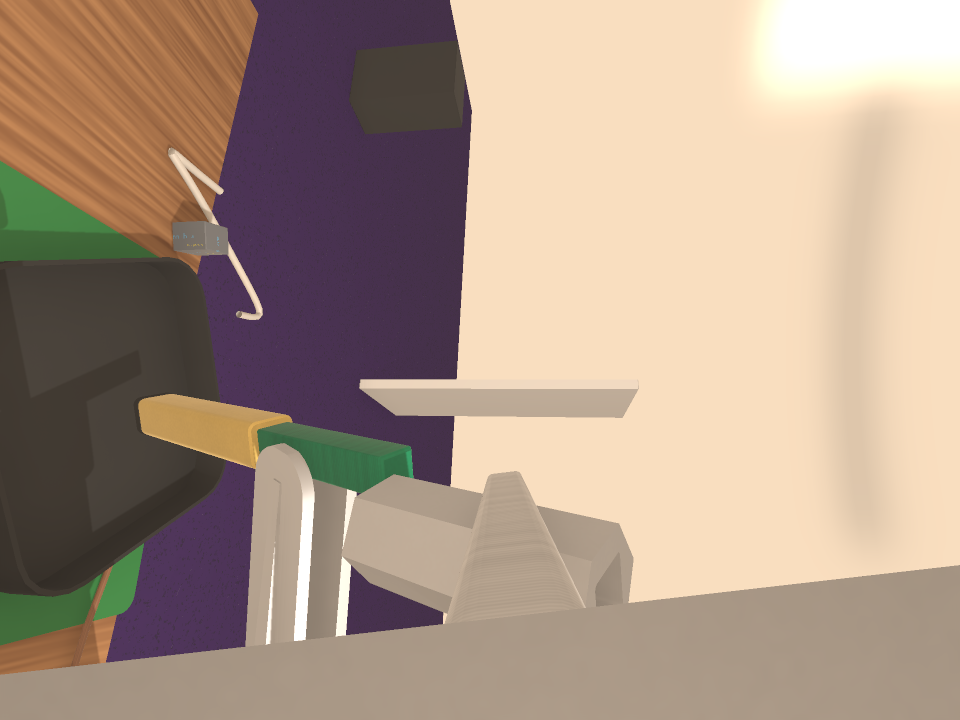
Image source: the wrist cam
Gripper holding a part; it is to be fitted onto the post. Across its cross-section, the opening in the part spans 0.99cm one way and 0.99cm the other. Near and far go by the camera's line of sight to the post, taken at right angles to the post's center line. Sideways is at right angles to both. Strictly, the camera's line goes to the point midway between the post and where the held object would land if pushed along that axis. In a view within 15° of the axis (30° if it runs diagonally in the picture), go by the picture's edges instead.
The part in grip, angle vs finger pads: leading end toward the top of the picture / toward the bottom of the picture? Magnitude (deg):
0°

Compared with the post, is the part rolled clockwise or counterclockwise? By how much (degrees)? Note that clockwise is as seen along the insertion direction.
counterclockwise, 6°

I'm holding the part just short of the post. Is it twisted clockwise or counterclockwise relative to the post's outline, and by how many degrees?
Counterclockwise, 6 degrees.

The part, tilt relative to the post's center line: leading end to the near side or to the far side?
near side

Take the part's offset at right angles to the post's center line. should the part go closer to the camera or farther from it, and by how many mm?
farther from the camera, 1.6 mm

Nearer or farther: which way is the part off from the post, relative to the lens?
Nearer

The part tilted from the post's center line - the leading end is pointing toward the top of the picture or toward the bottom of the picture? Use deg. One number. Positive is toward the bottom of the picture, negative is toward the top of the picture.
1

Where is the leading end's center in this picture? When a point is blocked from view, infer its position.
[381, 527]

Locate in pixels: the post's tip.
[399, 473]

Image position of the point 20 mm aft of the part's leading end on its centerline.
[459, 550]

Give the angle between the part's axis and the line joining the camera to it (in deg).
47°

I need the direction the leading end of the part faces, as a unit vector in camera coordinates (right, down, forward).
[-0.82, -0.03, 0.58]

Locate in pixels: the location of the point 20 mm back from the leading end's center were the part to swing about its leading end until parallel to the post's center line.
[455, 553]

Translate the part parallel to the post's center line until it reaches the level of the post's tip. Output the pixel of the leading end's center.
[376, 525]
